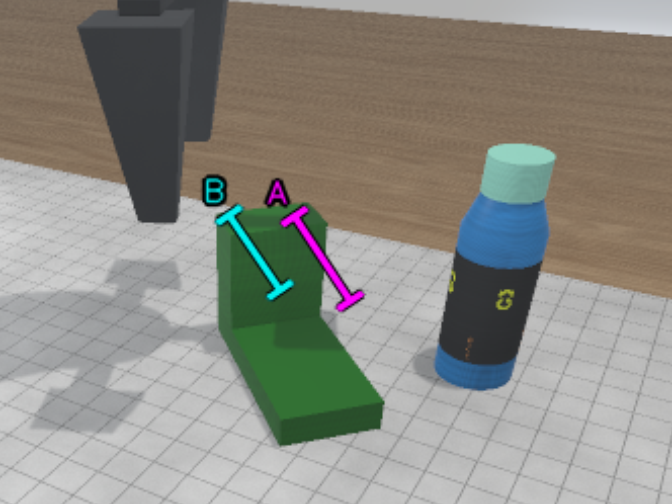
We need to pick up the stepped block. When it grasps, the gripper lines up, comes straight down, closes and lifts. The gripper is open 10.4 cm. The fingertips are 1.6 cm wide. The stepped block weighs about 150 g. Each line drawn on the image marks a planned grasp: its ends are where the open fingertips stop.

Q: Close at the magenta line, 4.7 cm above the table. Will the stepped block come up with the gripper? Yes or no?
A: Yes
